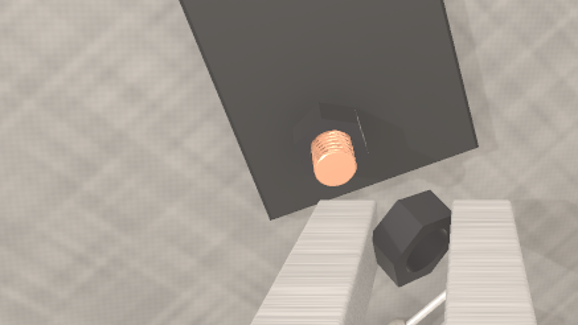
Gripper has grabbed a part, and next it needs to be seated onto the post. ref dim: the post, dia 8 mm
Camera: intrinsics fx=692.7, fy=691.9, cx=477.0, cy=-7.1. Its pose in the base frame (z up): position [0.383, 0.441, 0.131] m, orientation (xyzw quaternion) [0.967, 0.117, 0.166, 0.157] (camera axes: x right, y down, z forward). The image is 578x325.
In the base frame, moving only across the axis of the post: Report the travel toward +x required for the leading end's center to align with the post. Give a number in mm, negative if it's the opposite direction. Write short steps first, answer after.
Move to the right ≈ -9.0 mm, along [0.91, 0.41, 0.00]
Move further from the camera ≈ -2.4 mm, along [0.41, -0.91, 0.00]
x: -9.0 × 0.91 + -2.4 × 0.41 = -9.2 mm
Answer: -9.2

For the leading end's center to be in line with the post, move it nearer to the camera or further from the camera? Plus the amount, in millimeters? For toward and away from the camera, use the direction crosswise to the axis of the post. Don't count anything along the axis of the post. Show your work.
Leading end at (401, 223), post at (335, 169)
Gap along the axis ≈ 17.3 mm
Pushed straight on, it lands at (384, 166)
Its miss has a component of 10.4 px further from the camera
Scale that way ≈ 4.4 px/mm
Offset = 10.4 / 4.4 = 2.4 mm
Answer: nearer, 2.4 mm

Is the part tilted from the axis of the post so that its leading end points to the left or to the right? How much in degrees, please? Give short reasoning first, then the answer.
Leading end at (401, 223)
10 mm back along its center line: (439, 263)
If it were straight, that would be at (413, 264)
The difference has a component of 26.5 px to the right
At about 6.37 px/mm, that's 26.5 / 6.37 = 4.2 mm
Its rear end leans asin(4.2 / 10) = 25° that way, so its leading end points to the left
Answer: left, 25°

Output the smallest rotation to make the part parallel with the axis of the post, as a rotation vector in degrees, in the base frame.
[-5, -30, 0]

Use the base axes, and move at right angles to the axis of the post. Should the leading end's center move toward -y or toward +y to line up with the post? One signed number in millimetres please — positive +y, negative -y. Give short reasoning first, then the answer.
Move to the right ≈ -9.0 mm, along [0.91, 0.41, 0.00]
Move further from the camera ≈ -2.4 mm, along [0.41, -0.91, 0.00]
y: -9.0 × 0.41 + -2.4 × -0.91 = -1.5 mm
Answer: -1.5

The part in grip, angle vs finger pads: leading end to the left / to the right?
left

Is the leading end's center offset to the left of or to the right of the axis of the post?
right

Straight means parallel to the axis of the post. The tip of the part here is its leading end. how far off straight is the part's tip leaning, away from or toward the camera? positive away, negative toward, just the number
-18°

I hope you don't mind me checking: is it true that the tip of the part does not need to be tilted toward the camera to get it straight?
Yes

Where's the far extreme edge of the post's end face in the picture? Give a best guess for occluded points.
(339, 185)
